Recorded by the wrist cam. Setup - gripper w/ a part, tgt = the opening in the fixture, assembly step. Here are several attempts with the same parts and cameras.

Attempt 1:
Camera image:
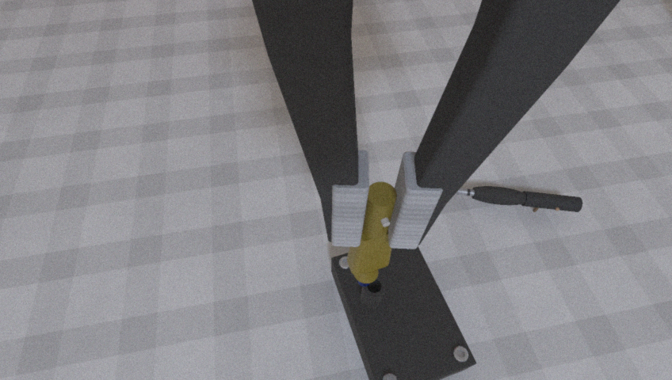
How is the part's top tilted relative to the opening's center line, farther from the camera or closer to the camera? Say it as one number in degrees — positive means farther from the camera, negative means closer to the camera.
1
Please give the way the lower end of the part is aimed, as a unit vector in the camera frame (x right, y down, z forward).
[-0.02, 0.57, 0.82]

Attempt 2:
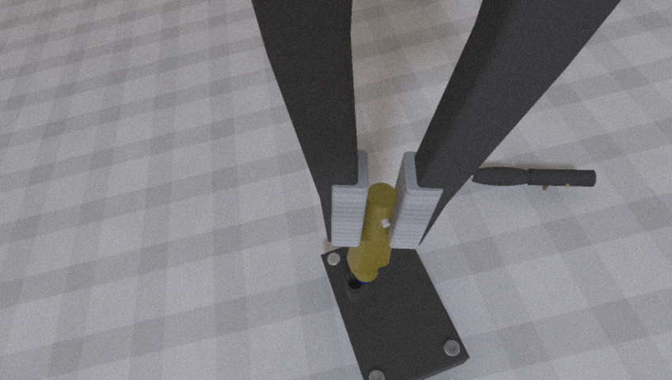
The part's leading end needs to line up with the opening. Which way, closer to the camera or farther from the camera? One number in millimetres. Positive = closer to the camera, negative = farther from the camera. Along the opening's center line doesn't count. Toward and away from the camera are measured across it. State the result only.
0
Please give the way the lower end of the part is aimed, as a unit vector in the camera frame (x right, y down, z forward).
[-0.02, 0.56, 0.83]

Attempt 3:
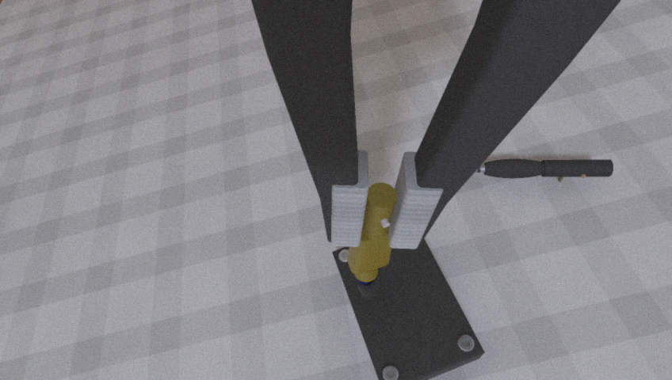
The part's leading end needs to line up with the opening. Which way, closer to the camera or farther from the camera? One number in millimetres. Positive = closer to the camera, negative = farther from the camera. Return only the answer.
0
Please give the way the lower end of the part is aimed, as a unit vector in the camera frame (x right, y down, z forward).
[-0.02, 0.56, 0.83]

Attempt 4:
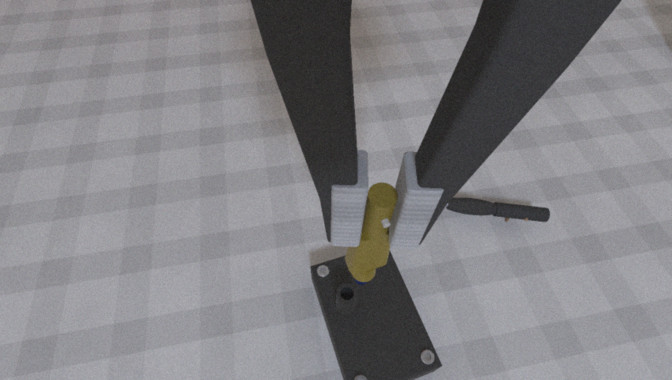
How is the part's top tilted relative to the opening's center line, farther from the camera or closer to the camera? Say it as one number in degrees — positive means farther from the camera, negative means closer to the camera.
0
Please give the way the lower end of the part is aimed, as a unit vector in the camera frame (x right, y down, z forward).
[-0.04, 0.56, 0.83]

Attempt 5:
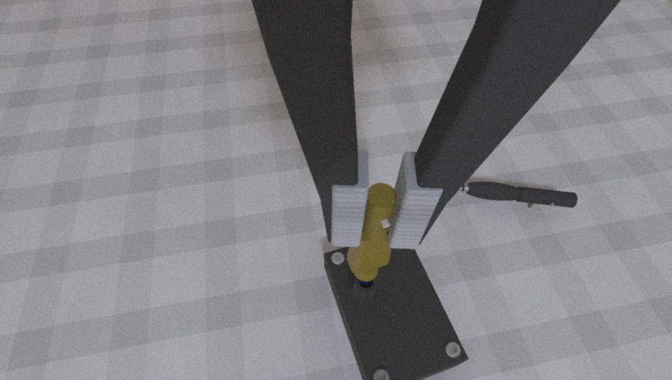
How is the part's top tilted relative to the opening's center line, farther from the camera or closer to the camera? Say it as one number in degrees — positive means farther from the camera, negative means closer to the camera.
0
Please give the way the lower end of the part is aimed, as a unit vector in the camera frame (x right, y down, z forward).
[-0.02, 0.55, 0.84]

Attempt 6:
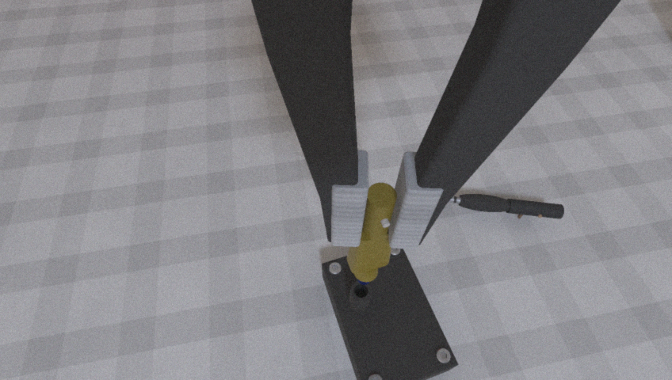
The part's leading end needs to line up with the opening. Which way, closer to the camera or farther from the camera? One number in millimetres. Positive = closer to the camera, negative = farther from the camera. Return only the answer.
0
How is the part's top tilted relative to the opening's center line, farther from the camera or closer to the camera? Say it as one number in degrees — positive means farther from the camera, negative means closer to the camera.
0
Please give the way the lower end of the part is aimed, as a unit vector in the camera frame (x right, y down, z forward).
[-0.02, 0.56, 0.83]

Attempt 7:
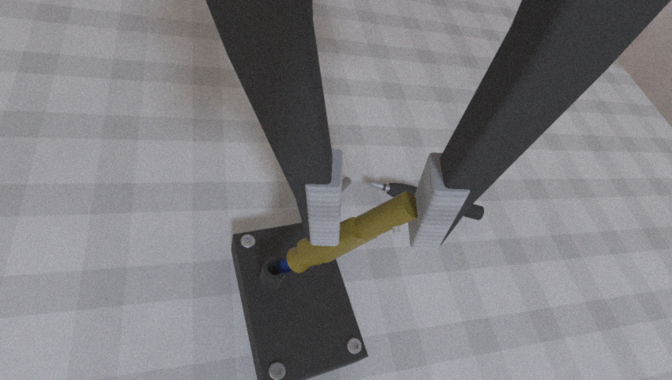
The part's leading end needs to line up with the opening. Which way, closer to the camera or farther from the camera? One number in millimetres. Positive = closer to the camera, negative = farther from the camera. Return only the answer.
1
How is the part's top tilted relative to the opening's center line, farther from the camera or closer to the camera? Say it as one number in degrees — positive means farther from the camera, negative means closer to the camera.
8
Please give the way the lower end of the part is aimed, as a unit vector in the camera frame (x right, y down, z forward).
[-0.66, 0.41, 0.63]

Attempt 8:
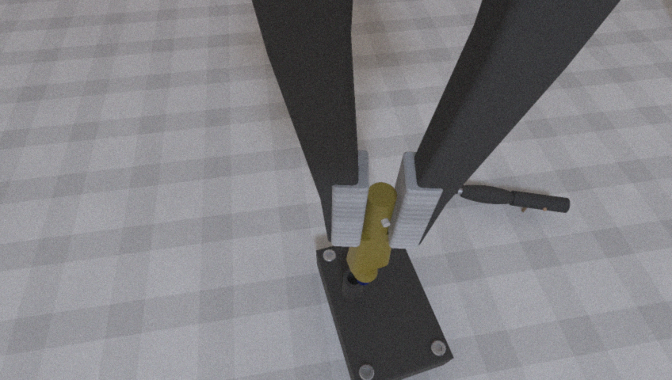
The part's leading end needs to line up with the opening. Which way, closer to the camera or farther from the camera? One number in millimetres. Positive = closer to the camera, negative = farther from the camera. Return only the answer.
-2
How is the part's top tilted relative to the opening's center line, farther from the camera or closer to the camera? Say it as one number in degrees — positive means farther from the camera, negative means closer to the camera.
0
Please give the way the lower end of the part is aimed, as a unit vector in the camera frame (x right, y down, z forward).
[-0.02, 0.56, 0.83]
